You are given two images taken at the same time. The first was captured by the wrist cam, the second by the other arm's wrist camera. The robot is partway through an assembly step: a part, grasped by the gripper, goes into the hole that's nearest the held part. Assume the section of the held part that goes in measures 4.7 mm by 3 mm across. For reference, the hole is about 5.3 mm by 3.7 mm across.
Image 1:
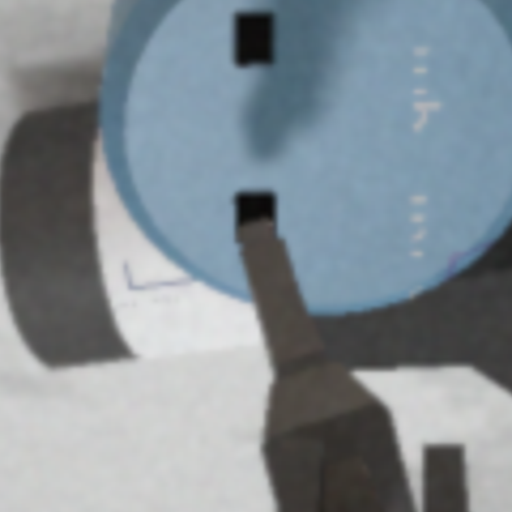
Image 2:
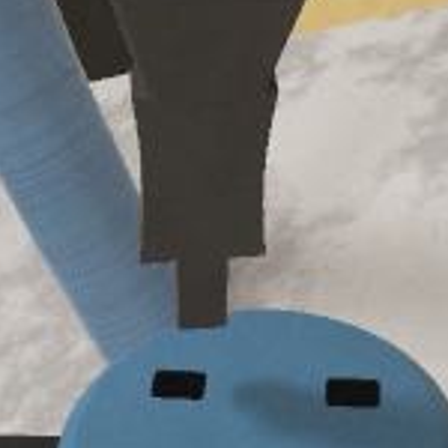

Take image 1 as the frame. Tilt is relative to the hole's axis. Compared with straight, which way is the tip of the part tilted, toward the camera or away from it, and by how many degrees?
Away from the camera, 5.2°
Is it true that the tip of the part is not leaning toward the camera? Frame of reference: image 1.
Yes
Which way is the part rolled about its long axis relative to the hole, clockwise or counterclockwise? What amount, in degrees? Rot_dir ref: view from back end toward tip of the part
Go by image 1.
counterclockwise, 13.1 degrees
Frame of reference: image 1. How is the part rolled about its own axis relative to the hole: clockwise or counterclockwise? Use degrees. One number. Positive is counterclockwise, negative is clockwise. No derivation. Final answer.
13.1
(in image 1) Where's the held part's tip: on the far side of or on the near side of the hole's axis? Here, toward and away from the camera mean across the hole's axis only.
near side
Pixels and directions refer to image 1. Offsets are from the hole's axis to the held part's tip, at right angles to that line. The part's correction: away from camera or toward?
Away from the camera.
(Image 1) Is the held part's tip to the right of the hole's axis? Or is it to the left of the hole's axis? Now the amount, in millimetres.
right, 0.1 mm
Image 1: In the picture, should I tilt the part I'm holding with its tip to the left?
No
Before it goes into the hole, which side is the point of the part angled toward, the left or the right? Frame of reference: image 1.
It's angled toward the left.
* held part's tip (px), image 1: (258, 246)
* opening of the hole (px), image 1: (255, 217)
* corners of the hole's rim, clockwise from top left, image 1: (235, 192), (275, 191), (275, 242), (235, 243)
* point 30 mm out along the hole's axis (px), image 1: (262, 416)
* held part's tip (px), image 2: (200, 316)
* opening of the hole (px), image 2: (178, 384)
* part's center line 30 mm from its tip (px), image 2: (203, 75)
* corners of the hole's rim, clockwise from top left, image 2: (156, 370), (206, 372), (201, 399), (150, 396)
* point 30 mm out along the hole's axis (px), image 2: (148, 145)
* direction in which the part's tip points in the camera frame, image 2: [-0.09, 0.65, 0.76]
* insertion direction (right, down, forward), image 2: [-0.01, 0.74, 0.67]
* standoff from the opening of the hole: 10.0 mm
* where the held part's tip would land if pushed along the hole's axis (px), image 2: (208, 386)
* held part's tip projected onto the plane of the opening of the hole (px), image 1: (255, 187)
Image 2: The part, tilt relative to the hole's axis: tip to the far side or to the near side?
far side
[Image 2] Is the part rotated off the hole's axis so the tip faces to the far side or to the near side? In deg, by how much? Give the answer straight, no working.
far side, 8.5 degrees
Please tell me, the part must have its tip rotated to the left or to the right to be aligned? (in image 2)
To the right.
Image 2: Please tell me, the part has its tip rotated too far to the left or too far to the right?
Too far to the left.
